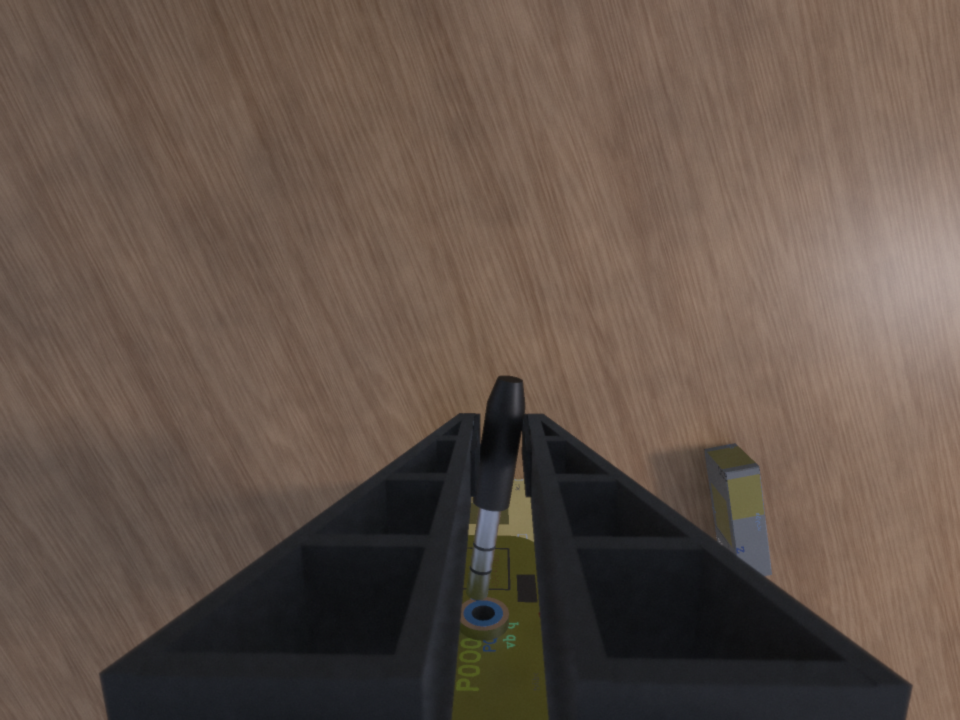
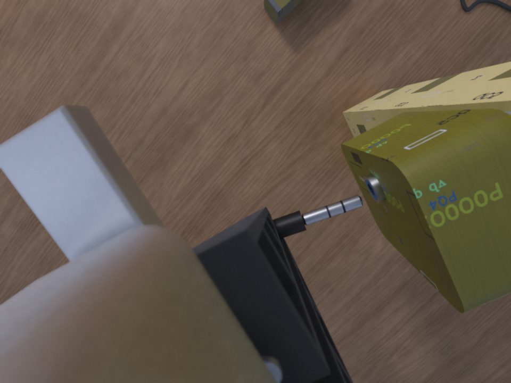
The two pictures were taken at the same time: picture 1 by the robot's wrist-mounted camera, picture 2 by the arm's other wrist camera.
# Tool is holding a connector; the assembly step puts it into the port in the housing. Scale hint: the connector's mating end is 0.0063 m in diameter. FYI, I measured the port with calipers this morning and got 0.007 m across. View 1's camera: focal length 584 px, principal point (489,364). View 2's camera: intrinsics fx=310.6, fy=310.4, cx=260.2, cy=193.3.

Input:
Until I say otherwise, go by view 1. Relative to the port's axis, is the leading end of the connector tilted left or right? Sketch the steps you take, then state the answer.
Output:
Leading end at (476,595)
50 mm back along its center line: (501,434)
If it were straight, that would be at (476,433)
The difference has a component of 25.0 px right
At about 3.72 px/mm, that's 25.0 / 3.72 = 6.7 mm
Its tail end leans asin(6.7 / 50) = 8° that way, so its leading end points left
Answer: Left
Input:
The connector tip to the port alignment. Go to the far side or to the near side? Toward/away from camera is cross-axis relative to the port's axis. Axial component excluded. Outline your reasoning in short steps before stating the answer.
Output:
View 1: leading end at (476,595), port at (483,613)
View 2: leading end at (361,200), port at (371,189)
Let g be the gap along the axis, d the offset away from view 1's camera, and s the offset to the right in view 1
s ≈ -2.0 mm
In view 1 it looks 4.6 mm out along the axis: 0.8 g + 0.6 d = 4.6
In view 2 it looks 6.5 mm out along the axis: 0.98 g + 0.17 d - 0.06 s = 6.5
Solving: g = 6.7 mm, d = -1.3 mm
Answer: Far side
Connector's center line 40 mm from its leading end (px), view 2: (284,226)
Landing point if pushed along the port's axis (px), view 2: (373,194)
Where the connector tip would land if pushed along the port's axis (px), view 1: (476,616)
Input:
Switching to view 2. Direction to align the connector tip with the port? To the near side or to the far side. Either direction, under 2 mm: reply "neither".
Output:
neither
